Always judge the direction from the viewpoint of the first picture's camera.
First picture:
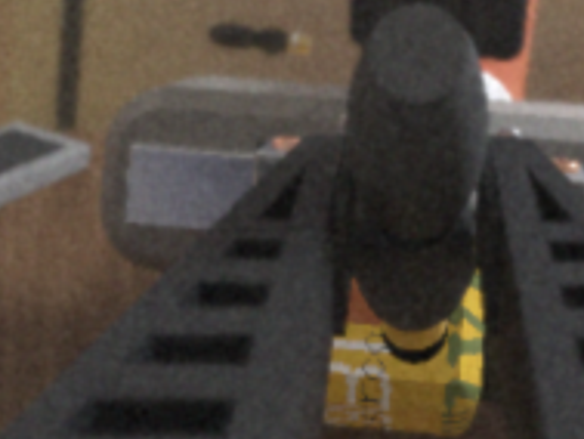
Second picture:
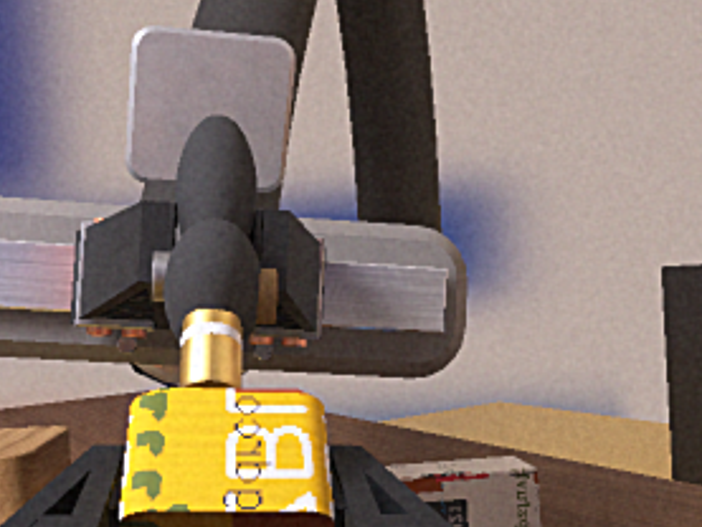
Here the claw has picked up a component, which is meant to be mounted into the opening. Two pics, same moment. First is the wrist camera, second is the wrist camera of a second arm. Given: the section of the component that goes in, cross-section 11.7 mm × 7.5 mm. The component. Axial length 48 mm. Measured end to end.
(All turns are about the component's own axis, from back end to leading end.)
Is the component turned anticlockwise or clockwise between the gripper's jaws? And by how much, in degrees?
3° clockwise
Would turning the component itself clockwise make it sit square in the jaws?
No
